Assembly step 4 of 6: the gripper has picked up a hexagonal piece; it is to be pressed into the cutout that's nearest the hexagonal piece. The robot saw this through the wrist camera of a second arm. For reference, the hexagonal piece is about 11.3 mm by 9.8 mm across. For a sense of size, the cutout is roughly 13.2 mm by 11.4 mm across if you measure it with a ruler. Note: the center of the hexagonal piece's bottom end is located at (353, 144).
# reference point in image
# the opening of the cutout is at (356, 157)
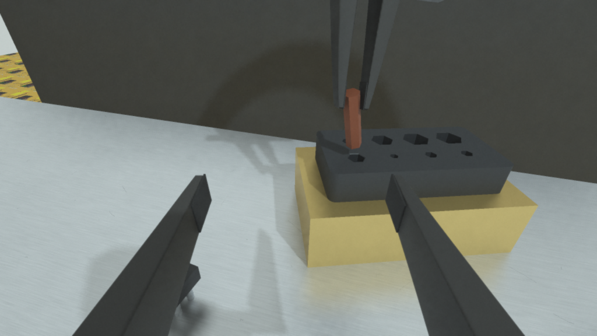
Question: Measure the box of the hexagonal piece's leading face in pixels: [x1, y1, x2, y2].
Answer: [346, 139, 361, 149]
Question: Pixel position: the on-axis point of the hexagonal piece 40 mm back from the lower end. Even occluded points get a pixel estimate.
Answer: (351, 96)
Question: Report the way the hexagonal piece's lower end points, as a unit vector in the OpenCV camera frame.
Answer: [0.17, 0.70, 0.69]
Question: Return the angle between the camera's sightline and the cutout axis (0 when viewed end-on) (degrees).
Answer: 60 degrees
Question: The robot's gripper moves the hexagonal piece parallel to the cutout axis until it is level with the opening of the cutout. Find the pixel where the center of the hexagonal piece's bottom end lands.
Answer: (352, 156)
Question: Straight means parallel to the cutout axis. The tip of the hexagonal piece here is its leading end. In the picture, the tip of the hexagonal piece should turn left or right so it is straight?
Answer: left
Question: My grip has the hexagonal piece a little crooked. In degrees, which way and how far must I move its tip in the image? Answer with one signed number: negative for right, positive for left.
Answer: 8°
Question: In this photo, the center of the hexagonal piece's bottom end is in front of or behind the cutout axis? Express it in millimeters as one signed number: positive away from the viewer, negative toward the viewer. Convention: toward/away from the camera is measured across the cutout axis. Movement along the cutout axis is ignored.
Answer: 1.1
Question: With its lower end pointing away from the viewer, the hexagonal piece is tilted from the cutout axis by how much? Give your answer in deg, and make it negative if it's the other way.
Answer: 14
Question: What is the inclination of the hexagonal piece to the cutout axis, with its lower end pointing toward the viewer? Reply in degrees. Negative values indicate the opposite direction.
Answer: -14
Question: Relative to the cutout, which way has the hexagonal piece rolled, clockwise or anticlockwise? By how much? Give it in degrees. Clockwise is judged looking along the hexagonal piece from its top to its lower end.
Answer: Hard to tell from this view: somewhere between 8 degrees clockwise and 22 degrees anticlockwise. A closer look or another angle would help.
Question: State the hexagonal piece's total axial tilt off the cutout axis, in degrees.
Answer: 16 degrees
